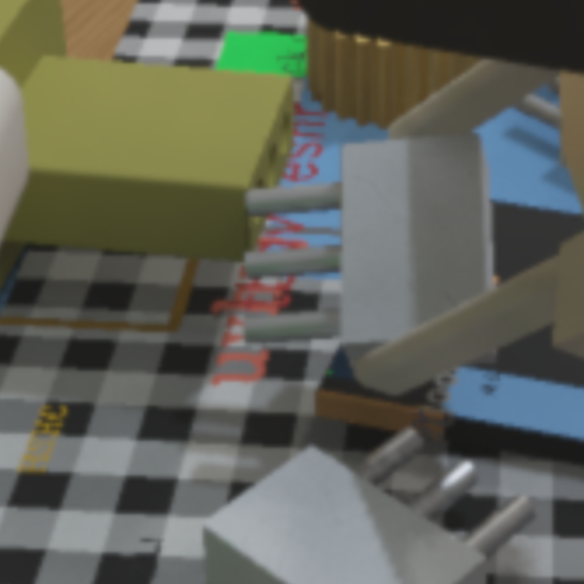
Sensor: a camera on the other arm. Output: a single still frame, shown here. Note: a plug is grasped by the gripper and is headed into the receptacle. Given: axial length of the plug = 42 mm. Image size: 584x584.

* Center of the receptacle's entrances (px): (272, 165)
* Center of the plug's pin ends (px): (247, 266)
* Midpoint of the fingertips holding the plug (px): (393, 256)
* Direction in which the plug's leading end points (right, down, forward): [-0.99, 0.09, 0.11]
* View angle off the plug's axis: 77 degrees
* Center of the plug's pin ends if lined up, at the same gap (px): (284, 166)
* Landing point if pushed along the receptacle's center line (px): (234, 264)
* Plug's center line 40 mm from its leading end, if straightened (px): (479, 287)
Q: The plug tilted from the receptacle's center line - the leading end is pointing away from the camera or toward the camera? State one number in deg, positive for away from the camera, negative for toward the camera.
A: 1
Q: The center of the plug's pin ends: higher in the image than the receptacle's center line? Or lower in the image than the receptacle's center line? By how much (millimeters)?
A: Lower, 18.2 mm
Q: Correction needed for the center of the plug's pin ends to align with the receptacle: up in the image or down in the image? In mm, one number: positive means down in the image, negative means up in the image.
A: -18.2
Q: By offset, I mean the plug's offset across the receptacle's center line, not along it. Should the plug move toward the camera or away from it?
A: away
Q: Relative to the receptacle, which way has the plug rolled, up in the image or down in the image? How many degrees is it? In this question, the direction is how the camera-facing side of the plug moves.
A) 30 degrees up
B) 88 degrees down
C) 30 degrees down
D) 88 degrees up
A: C
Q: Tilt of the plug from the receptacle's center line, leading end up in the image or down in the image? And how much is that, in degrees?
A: Down, 10 degrees
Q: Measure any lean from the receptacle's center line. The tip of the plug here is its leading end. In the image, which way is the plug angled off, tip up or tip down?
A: Tip down
